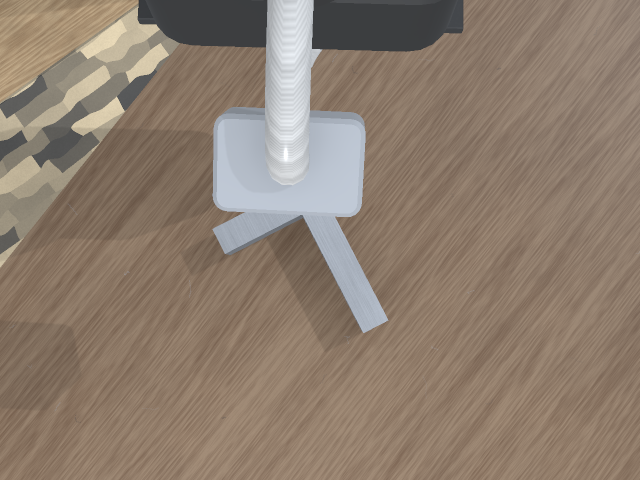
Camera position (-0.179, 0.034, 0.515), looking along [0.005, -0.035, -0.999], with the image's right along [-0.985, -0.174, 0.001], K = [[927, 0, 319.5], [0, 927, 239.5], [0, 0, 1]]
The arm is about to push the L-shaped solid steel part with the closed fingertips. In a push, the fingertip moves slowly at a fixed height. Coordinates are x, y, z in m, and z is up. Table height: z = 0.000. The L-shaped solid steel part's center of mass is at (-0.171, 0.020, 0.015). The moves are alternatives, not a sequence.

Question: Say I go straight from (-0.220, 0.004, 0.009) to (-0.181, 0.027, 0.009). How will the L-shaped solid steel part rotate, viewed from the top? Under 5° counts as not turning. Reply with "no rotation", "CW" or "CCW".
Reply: CW

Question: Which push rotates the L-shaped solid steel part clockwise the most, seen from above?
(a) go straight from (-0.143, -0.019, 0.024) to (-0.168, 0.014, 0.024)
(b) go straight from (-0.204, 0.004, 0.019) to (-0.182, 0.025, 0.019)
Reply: (b)

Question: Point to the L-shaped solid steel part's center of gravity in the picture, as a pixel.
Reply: (310, 244)

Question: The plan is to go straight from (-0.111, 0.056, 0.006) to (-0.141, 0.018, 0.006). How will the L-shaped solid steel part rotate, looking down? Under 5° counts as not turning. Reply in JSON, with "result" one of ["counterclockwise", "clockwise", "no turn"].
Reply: {"result": "clockwise"}
